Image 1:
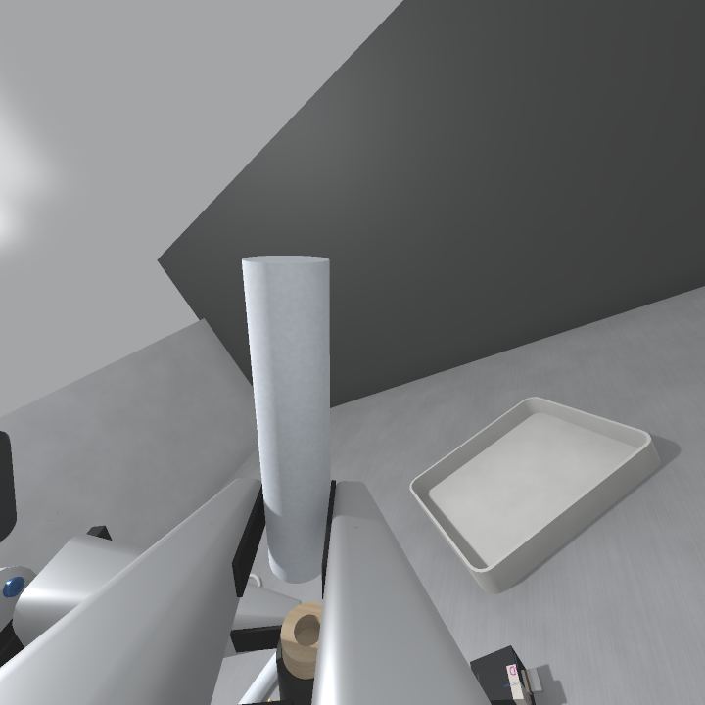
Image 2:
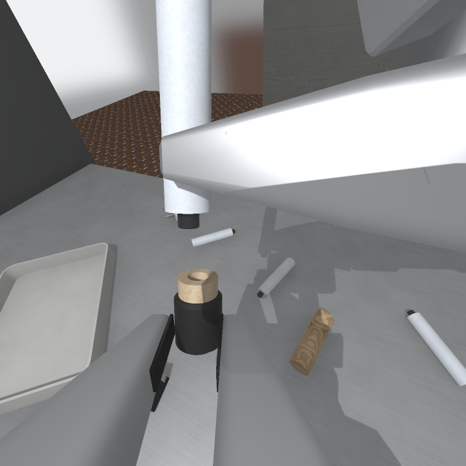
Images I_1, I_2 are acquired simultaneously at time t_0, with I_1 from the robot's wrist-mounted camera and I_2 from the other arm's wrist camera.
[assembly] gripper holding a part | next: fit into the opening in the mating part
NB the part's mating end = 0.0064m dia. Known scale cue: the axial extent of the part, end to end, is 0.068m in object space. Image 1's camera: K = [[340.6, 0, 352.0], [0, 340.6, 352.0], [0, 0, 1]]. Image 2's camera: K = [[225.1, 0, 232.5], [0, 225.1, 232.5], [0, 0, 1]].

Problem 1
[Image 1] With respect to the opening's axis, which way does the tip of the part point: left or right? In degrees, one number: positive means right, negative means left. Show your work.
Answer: Tip at (301, 570)
50 mm back along its center line: (291, 363)
If it were straight, that would be at (289, 363)
The difference has a component of 1.3 px right
At about 5.86 px/mm, that's 1.3 / 5.86 = 0.2 mm
Its back end leans asin(0.2 / 50) = 0° that way
Answer: 0

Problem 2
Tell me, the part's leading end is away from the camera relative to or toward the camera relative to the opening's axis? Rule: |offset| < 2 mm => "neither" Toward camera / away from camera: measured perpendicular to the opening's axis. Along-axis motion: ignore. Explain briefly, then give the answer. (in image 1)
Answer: Image 1: tip at (301, 570), opening at (308, 629)
Image 2: tip at (188, 227), opening at (198, 276)
Let g be the gap along the axis, d the offset away from image 1's camera, and s the offset to the right in image 1
s ≈ -1.0 mm
In image 1 it looks 10.7 mm out along the axis: 0.51 g + 0.86 d + 0.01 s = 10.7
In image 2 it looks 14.6 mm out along the axis: 0.91 g + 0.41 s = 14.6
Solving: g = 16.5 mm, d = 2.7 mm
Answer: away

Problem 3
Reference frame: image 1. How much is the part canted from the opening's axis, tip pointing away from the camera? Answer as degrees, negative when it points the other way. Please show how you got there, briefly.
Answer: If it were straight, the part would be seen about 38° from end-on
It's seen about 37° from end-on
Its back end leans 38 - 37 = 1° toward the camera, so its tip points away from the camera
Answer: 1

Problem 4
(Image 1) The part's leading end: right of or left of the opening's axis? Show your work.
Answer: Tip at (301, 570), opening at (308, 629)
Gap along the axis ≈ 16.4 mm
Pushed straight in, it lands at (303, 618)
Its miss has a component of 4.2 px left
Scale that way ≈ 4.31 px/mm
Offset = 4.2 / 4.31 = 1.0 mm
Answer: left
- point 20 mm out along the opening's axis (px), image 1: (305, 568)
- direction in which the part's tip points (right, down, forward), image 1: [-0.02, 0.94, 0.35]
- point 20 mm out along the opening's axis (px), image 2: (197, 214)
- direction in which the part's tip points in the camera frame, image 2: [-0.02, 0.97, 0.23]
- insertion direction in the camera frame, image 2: [-0.02, 0.97, 0.23]
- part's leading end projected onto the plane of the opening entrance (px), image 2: (189, 277)

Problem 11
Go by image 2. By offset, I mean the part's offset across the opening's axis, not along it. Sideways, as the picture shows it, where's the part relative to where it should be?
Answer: Too far left
